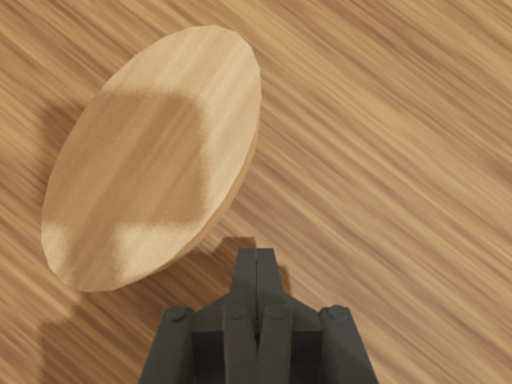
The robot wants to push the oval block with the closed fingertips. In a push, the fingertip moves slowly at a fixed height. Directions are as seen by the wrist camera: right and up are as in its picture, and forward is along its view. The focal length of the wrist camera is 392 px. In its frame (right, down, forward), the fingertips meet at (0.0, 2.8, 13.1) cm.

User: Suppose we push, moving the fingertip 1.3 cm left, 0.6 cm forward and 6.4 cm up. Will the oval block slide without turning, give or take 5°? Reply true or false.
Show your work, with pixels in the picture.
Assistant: The push goes from (255, 274) to (218, 89).
In the picture, it goes mostly up.
The center of mass is at (164, 162).
The push's line passes right of the center of mass.
Pushing up, right of the center of mass, turns it counterclockwise.
Answer: false

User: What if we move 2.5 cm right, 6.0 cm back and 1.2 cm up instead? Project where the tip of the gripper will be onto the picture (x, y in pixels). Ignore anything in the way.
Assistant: (390, 278)

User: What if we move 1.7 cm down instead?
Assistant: (257, 326)

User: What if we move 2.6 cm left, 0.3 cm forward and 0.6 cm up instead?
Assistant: (180, 256)

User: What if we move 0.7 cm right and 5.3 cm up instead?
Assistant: (275, 116)
